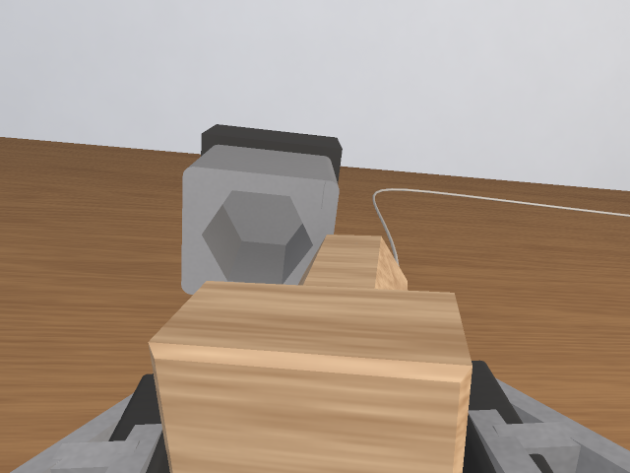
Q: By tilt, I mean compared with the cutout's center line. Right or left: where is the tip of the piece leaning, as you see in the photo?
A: right
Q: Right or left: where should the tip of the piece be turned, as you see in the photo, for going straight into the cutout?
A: left
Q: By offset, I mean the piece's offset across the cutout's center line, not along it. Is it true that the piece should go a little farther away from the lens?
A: No
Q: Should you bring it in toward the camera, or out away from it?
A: In toward the camera
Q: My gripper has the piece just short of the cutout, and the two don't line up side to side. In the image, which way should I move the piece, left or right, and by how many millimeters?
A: Left, 19.2 mm
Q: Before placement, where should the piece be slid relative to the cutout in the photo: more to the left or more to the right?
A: It should be slid more to the left.
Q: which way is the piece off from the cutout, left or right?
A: right
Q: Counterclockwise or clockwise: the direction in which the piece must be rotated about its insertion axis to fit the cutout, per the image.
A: clockwise
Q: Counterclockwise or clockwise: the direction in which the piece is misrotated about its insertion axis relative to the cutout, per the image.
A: counterclockwise
